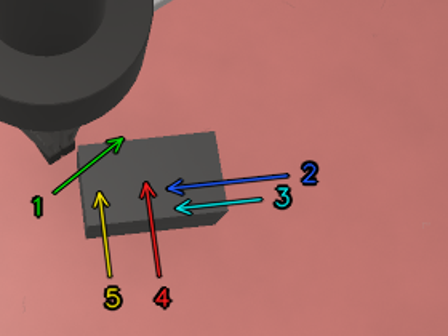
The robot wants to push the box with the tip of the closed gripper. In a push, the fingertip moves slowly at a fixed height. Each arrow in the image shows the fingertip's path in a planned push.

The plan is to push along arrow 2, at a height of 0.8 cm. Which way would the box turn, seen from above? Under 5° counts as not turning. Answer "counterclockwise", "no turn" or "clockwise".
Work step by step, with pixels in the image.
The push goes from (287, 175) to (168, 188).
In the image, it goes mostly left.
The center of mass is at (148, 186). Projected to the push's height, it's at (146, 190).
The push's line passes through the center of mass.
Pushing left, through the center of mass, slides it with almost no turn.
Answer: no turn
